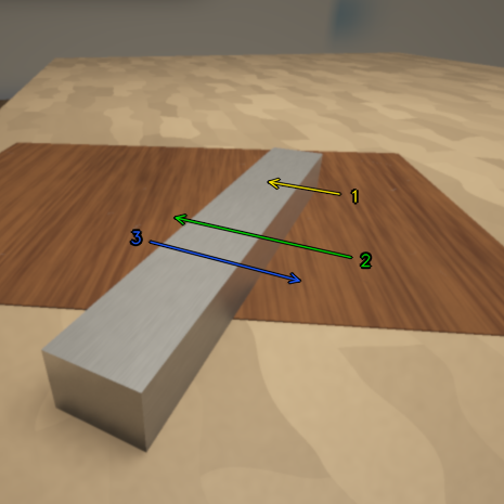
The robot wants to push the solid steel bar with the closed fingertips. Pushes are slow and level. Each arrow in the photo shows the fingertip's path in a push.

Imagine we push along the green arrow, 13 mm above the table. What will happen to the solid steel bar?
It slides, and turns counterclockwise by about 30° (seen from above).
